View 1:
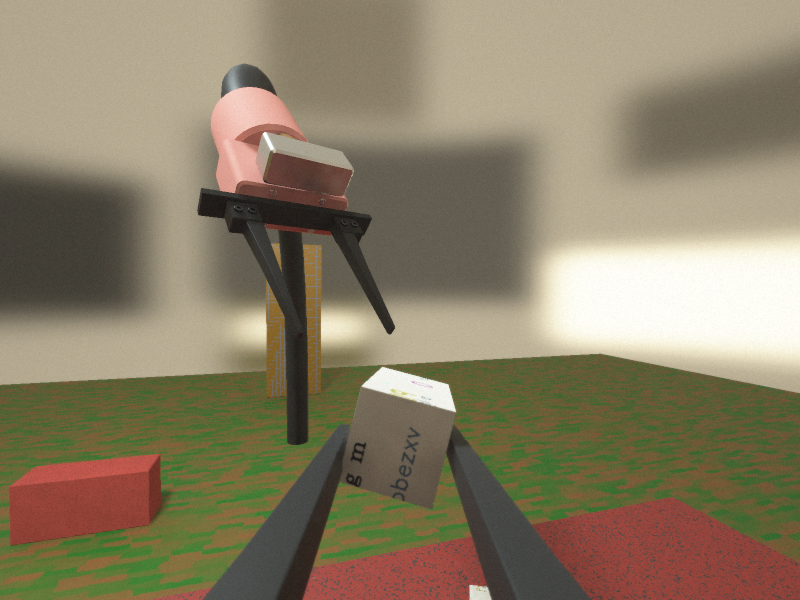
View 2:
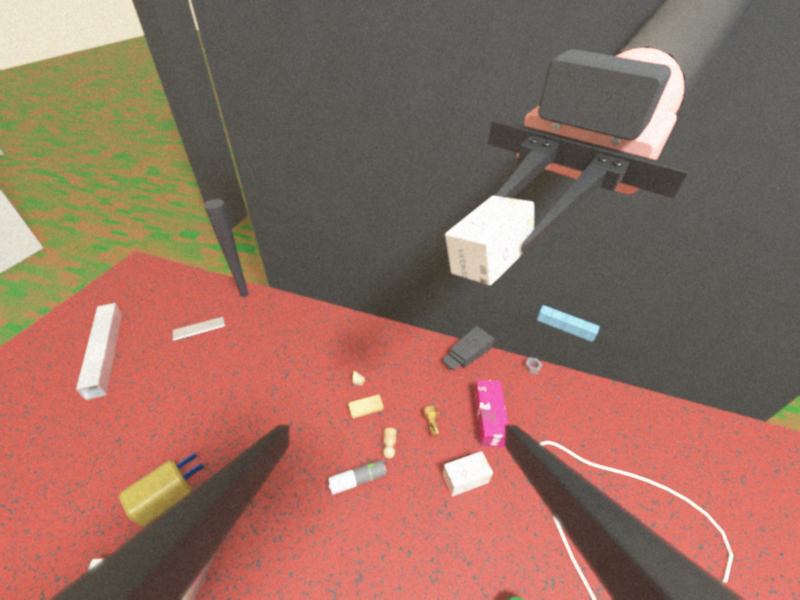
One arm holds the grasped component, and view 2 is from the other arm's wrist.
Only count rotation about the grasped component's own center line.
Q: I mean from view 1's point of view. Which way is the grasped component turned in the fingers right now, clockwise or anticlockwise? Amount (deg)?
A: clockwise, 14 deg

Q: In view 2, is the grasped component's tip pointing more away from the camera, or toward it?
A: toward

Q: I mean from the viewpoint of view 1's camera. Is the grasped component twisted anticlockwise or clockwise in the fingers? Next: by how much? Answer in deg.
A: clockwise, 14 deg

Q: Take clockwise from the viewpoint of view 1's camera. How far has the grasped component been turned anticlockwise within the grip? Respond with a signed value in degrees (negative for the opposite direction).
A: -14
